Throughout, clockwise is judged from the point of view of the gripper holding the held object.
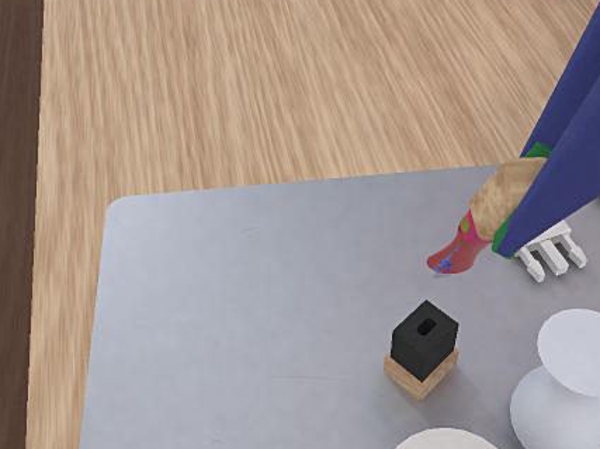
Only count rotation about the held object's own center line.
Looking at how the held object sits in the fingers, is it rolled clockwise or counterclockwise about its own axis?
counterclockwise
